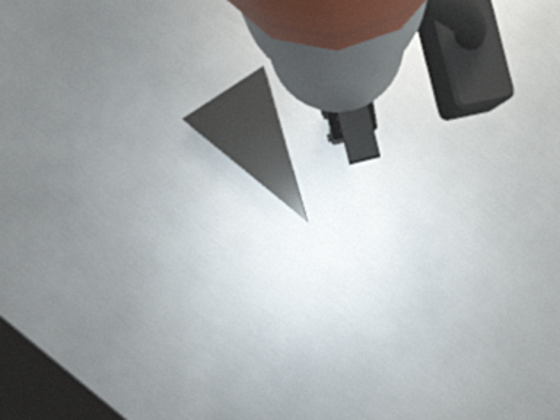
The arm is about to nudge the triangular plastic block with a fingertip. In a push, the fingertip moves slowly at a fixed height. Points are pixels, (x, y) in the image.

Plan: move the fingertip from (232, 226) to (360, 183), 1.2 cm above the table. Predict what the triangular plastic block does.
It slides, and turns counterclockwise by about 30° (seen from above).
